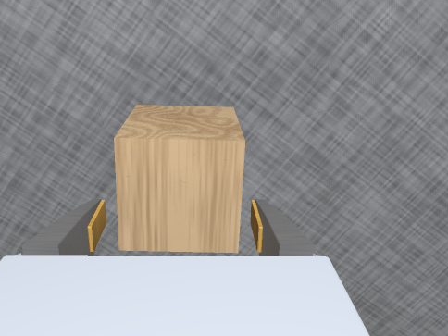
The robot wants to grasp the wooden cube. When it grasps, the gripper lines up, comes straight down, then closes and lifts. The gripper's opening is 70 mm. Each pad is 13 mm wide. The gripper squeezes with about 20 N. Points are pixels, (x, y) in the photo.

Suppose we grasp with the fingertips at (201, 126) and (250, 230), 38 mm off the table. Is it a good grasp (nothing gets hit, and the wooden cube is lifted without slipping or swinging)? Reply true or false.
false
